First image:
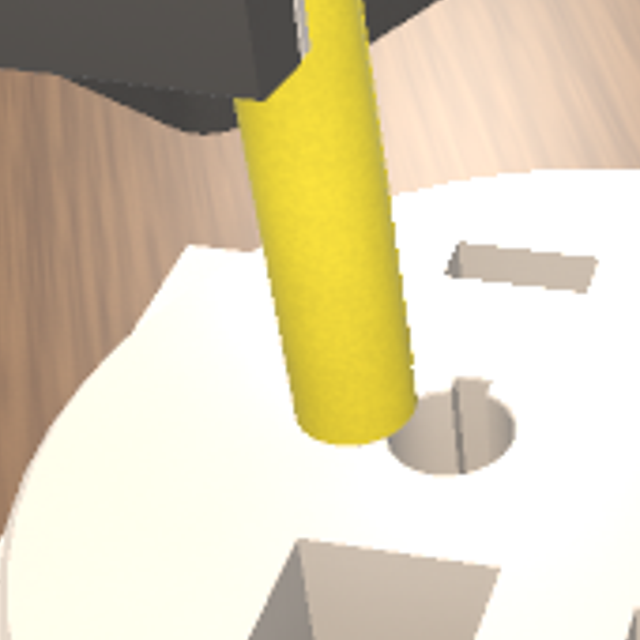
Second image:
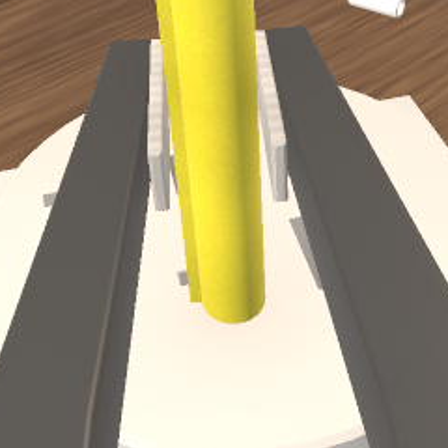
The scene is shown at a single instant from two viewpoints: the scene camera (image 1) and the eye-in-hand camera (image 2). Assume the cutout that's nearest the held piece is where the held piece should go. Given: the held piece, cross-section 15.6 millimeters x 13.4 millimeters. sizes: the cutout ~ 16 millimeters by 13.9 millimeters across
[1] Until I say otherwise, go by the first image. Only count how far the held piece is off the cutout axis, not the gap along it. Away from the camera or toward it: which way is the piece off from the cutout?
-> away
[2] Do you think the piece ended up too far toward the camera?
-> No
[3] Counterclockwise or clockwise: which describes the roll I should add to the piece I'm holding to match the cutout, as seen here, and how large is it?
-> Counterclockwise, 17°.
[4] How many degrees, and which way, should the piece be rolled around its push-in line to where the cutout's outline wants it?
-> 17° counterclockwise.
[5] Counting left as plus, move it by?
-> -10 mm
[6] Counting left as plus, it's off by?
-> 10 mm
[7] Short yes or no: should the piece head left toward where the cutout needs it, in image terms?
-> No
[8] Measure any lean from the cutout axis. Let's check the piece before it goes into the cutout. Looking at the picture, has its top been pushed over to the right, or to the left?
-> Left
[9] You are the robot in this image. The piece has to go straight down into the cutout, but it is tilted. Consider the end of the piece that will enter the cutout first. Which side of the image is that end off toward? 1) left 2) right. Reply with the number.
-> 2
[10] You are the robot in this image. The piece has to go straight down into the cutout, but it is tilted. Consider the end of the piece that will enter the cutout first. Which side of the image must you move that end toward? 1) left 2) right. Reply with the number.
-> 1
